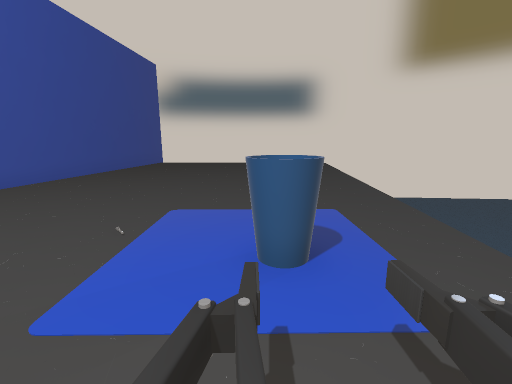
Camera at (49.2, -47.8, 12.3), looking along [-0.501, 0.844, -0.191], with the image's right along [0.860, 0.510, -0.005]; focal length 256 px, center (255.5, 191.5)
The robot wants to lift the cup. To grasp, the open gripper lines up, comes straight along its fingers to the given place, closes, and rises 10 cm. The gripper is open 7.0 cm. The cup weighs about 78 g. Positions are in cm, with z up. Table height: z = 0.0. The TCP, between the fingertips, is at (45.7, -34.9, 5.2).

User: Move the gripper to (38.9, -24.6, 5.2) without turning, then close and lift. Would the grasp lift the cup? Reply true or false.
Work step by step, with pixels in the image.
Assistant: Open fingertips: (250, 214) and (319, 213)
Their height above the table: 5.2 cm
Way in: clear.
The fingers overlap it by 2.3 cm from their tips.
Width at the pads: 6.3 cm
Once gripped, the pads press on it about 20° from head-on.
Weight: about 78 g
Center of mass: (283, 210)
The pads can hold that.
Answer: true

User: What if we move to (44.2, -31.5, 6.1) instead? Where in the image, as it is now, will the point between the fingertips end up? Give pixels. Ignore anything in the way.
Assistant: (314, 234)

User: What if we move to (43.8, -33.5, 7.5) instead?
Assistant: (299, 223)

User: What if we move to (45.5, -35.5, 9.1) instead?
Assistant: (316, 208)

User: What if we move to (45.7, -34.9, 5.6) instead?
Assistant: (322, 268)

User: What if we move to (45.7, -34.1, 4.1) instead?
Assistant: (326, 286)

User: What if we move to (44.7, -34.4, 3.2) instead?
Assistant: (306, 297)

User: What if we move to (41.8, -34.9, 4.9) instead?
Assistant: (259, 263)
